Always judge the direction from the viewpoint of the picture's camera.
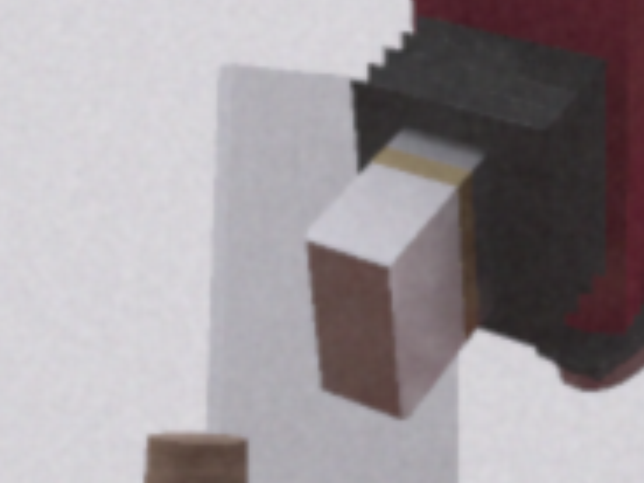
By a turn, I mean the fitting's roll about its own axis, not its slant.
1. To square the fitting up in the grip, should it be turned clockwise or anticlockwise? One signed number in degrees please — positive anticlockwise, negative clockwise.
16
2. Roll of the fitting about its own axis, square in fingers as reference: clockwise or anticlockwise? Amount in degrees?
16° clockwise
